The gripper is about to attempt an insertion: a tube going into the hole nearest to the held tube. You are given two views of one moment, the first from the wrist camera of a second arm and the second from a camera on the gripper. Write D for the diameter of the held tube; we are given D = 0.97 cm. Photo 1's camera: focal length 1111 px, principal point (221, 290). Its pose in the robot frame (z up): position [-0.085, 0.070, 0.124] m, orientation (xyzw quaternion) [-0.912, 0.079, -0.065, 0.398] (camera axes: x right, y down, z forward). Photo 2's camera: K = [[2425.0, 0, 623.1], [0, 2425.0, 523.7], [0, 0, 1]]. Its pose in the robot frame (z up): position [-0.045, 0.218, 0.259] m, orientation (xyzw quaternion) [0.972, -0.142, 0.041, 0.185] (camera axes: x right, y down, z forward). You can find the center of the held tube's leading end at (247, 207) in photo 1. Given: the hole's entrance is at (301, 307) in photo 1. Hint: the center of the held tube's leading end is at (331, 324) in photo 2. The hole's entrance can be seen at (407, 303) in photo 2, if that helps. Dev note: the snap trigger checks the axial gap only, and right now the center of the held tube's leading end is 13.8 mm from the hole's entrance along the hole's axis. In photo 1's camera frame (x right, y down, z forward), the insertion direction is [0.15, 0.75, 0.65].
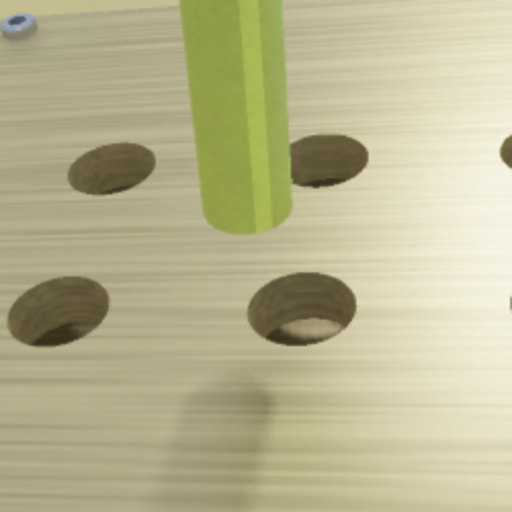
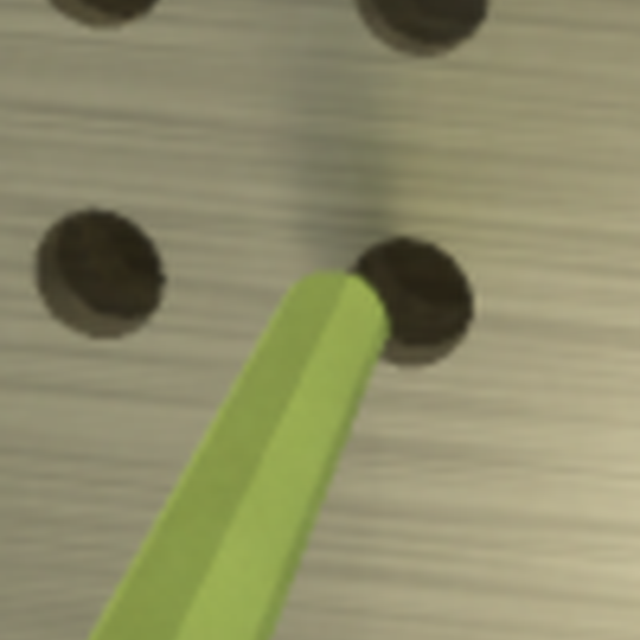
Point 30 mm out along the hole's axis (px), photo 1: (270, 79)
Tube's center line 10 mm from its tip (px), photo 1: (241, 128)
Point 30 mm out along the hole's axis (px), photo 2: (349, 394)
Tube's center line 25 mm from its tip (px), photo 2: (293, 405)
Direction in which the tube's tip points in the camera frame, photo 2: [0.01, -0.33, 0.94]
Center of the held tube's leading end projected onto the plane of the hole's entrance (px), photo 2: (359, 287)
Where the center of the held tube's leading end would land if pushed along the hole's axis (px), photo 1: (263, 301)
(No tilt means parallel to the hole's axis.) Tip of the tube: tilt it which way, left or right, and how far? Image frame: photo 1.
4° to the right
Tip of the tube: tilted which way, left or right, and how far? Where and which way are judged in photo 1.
4° to the left
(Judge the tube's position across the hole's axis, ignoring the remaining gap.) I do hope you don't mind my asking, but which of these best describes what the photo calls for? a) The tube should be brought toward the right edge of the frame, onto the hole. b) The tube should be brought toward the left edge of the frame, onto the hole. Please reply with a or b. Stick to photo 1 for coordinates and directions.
a
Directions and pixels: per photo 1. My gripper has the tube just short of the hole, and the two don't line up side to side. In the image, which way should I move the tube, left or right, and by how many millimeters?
Right, 4.3 mm
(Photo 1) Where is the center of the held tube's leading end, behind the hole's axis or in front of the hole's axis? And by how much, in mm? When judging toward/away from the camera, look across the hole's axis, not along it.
Behind, 2.1 mm
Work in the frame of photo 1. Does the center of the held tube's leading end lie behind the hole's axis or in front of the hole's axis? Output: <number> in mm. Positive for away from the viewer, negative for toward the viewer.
2.1
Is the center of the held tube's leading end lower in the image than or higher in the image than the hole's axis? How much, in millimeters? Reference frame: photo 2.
Higher, 1.5 mm
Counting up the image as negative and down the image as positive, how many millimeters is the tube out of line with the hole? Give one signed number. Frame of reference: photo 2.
-1.5 mm
